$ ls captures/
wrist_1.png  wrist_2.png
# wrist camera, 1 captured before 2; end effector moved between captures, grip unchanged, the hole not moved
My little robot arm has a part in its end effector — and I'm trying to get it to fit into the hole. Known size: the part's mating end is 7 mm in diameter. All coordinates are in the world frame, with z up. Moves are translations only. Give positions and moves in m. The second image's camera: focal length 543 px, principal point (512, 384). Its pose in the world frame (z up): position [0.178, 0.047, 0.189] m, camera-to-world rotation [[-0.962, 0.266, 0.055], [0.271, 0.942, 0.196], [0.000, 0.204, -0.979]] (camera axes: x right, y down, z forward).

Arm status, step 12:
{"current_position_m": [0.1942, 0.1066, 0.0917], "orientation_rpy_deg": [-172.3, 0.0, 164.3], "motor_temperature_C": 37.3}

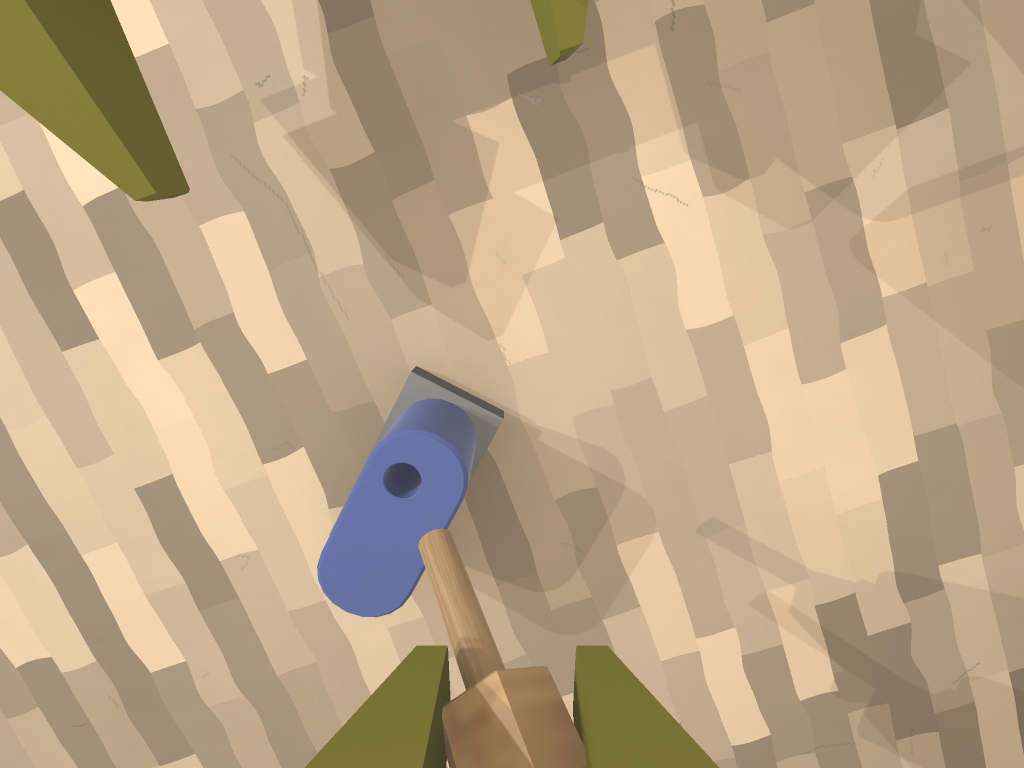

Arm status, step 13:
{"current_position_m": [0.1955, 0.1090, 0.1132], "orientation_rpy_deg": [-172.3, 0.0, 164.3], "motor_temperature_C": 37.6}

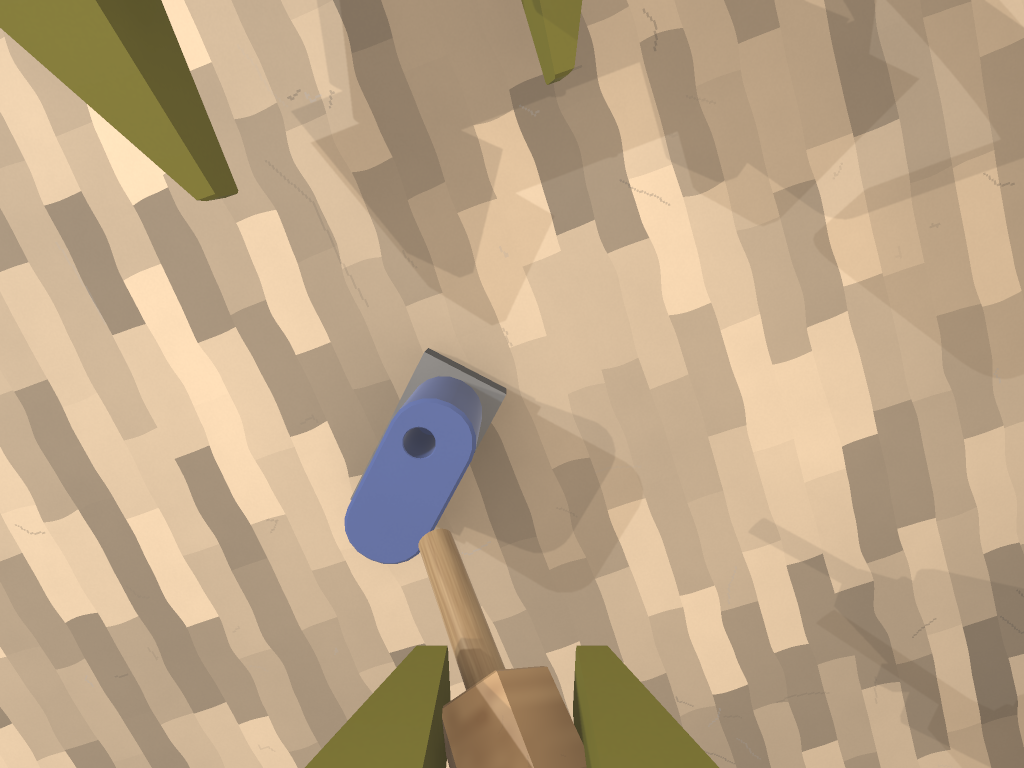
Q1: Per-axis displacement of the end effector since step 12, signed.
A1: [0.0013, 0.0024, 0.0215]
